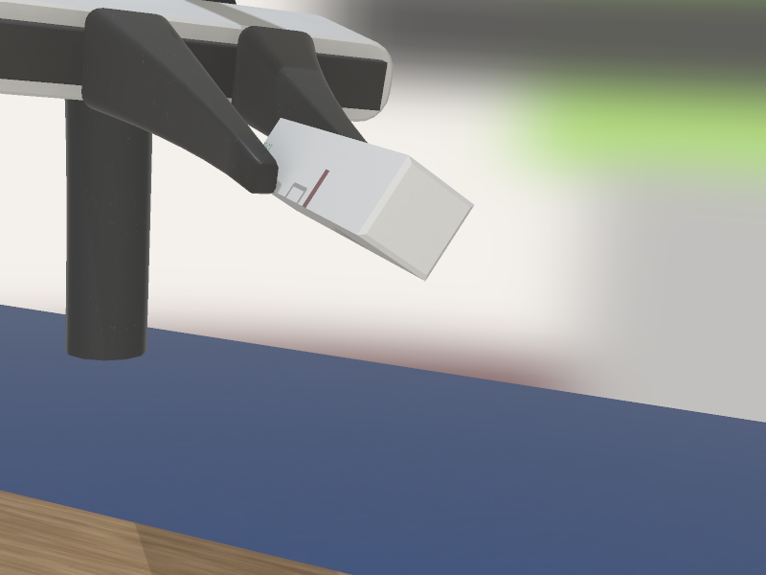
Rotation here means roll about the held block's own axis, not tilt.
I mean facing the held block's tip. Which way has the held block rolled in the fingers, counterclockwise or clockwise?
clockwise

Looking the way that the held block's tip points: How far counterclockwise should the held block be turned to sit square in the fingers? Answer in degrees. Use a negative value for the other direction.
-30
